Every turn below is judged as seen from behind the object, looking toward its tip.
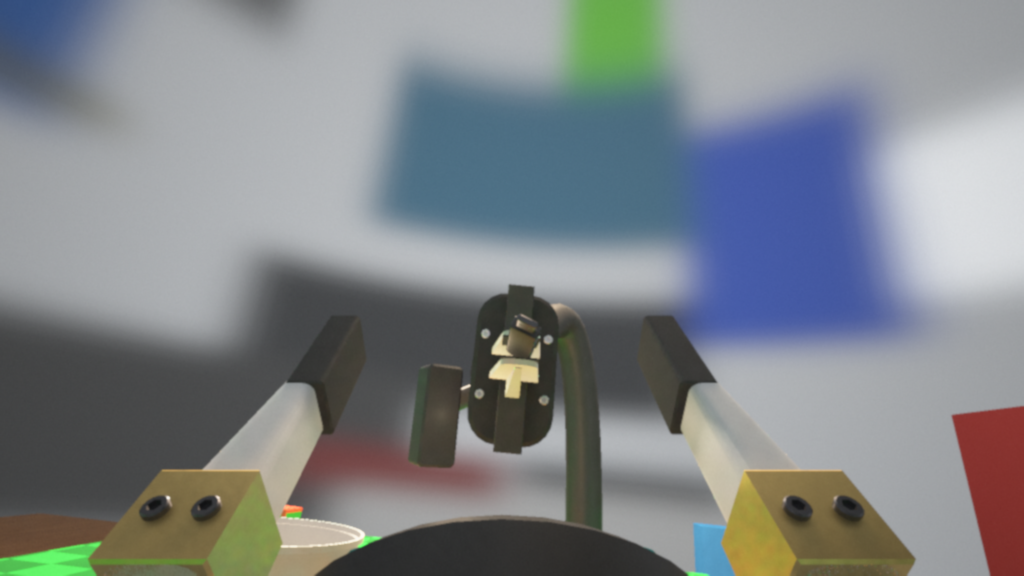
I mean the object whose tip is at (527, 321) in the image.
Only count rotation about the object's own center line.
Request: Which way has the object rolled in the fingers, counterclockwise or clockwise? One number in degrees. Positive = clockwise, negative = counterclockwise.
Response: -22.0
